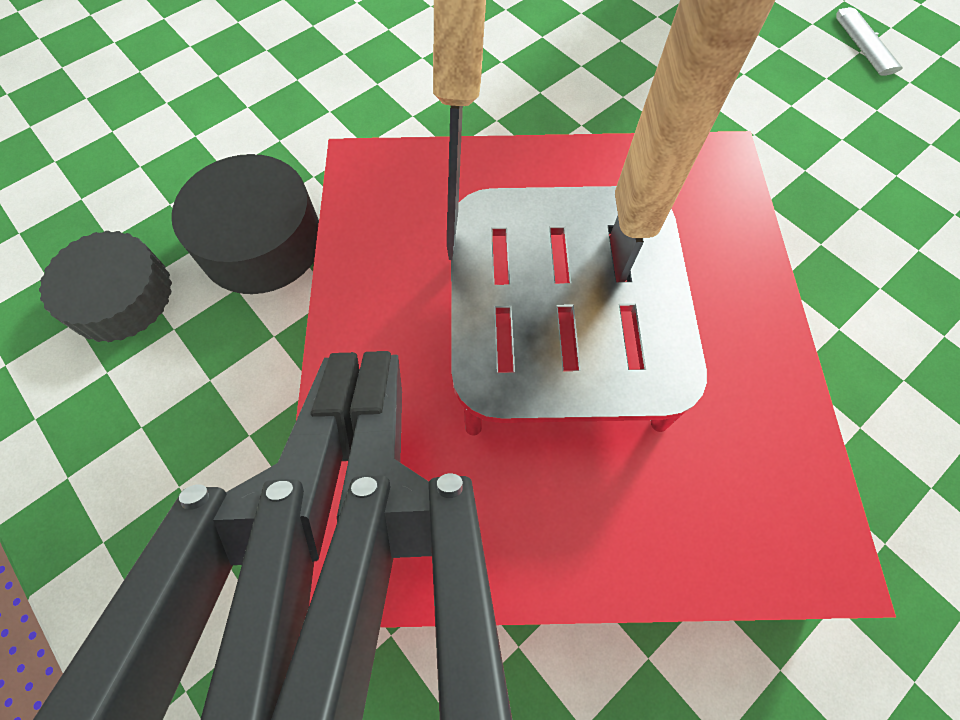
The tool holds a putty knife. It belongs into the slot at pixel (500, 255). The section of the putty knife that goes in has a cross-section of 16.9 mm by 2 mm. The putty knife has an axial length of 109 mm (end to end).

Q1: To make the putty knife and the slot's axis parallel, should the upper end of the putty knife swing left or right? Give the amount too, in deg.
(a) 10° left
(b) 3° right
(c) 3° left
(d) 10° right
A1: c
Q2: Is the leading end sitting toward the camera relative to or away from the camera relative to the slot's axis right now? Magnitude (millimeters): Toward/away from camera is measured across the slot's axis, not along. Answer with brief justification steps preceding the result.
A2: Leading end at (451, 253), slot at (500, 255)
Gap along the axis ≈ 1.6 mm
Pushed straight in, it lands at (451, 256)
Its miss has a component of 1.6 px toward the camera
Scale that way ≈ 2.94 px/mm
Offset = 1.6 / 2.94 = 0.5 mm
Answer: Toward, 0.5 mm
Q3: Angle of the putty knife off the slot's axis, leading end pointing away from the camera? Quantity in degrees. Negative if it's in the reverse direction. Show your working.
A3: If it were straight, the putty knife would be seen about 35° from end-on
It's seen about 58° from end-on
Its upper end leans 58 - 35 = 23° away from the camera, so its leading end points toward the camera
Answer: -23
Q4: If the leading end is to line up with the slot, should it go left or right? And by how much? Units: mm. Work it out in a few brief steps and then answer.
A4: Leading end at (451, 253), slot at (500, 255)
Gap along the axis ≈ 1.6 mm
Pushed straight in, it lands at (451, 256)
Its miss has a component of 48.6 px left
Scale that way ≈ 3.5 px/mm
Offset = 48.6 / 3.5 = 13.9 mm
Answer: Right, 13.9 mm
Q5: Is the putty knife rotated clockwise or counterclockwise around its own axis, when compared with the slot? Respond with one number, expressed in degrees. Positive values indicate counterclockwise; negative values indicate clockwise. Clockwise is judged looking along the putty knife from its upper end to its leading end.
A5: -5
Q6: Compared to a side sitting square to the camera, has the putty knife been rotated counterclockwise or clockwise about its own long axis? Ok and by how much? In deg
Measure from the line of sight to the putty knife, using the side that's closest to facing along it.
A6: Clockwise, 3°
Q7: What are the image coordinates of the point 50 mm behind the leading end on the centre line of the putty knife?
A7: (458, 60)
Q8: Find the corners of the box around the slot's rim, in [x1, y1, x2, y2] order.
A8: [492, 227, 509, 283]
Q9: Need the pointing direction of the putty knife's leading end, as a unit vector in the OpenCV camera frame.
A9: [-0.05, 0.73, 0.68]
